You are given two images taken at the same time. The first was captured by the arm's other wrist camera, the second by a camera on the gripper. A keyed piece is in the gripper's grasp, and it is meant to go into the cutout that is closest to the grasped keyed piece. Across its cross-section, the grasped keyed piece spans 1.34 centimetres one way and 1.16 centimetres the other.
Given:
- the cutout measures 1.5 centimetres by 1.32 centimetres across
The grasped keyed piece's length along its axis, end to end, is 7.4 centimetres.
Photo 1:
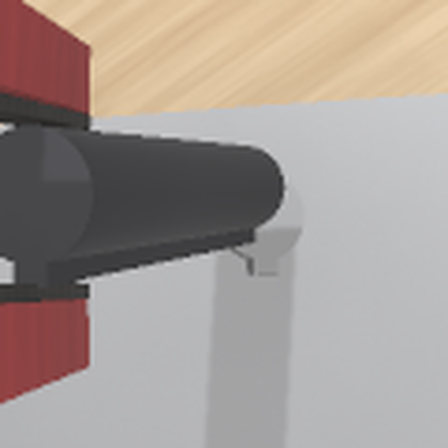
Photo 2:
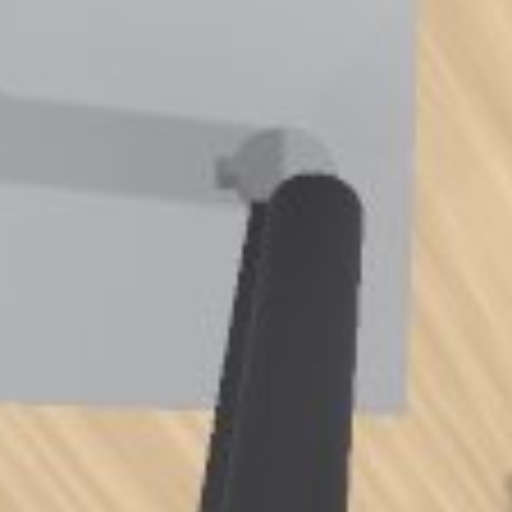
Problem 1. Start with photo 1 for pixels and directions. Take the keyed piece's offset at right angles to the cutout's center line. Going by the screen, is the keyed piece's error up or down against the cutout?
The error is up on the screen.
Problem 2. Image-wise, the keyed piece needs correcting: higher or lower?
Lower
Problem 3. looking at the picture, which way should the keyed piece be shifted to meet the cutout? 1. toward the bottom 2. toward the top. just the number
1
